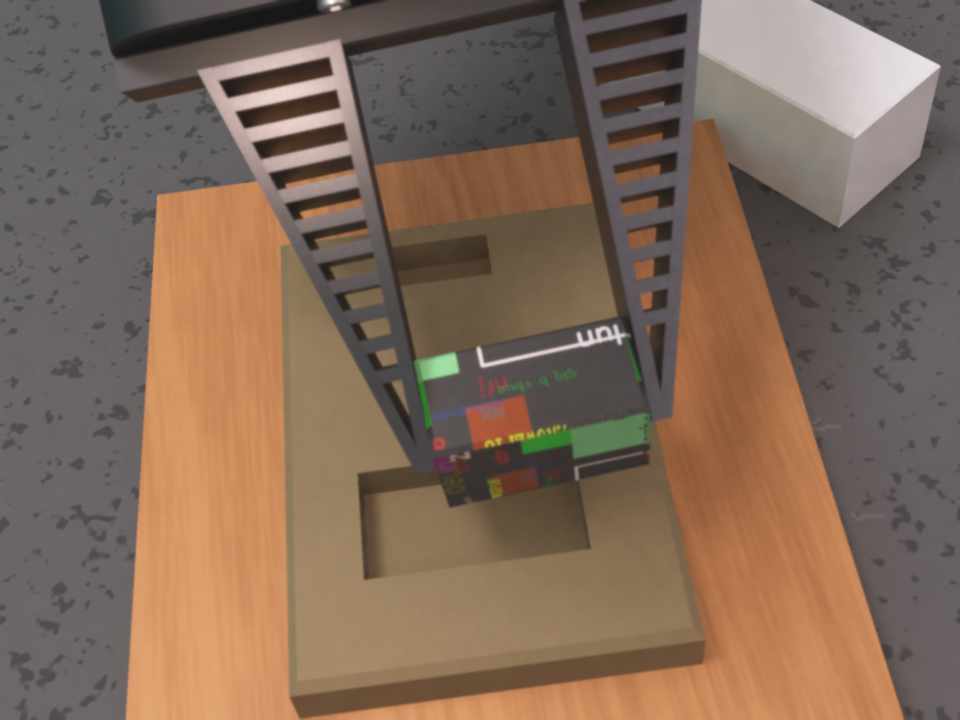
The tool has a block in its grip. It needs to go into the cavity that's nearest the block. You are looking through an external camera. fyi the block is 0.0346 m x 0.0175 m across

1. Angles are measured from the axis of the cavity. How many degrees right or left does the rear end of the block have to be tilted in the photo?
2° right.
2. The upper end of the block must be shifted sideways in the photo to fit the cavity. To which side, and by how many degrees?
Right, 2°
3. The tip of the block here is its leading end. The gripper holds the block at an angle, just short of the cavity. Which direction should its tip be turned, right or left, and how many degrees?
Left, 2 degrees
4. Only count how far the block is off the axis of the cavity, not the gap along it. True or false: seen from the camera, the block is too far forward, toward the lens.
False
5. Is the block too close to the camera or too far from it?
Too far
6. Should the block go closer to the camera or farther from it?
Closer
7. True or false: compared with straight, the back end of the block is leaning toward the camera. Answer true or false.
true
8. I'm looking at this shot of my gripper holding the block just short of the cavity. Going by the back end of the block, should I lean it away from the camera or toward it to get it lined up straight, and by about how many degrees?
Away from the camera, 11°
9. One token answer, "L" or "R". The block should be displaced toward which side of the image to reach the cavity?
L
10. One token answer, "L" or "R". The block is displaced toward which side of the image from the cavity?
R
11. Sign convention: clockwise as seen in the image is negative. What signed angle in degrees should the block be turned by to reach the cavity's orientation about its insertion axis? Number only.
-4
